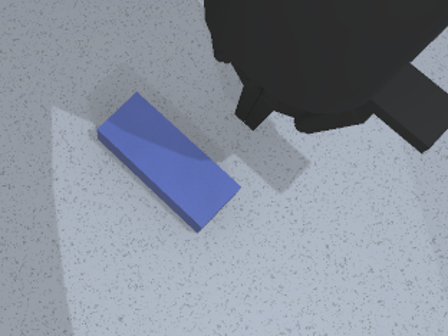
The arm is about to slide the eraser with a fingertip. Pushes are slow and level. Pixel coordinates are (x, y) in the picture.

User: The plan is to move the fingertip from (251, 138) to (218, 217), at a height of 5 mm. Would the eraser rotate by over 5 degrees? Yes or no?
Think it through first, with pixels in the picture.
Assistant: In the picture, it goes mostly down.
The center of mass is at (167, 162).
The push's line passes right of the center of mass.
Pushing down, right of the center of mass, turns it clockwise.
Answer: Yes
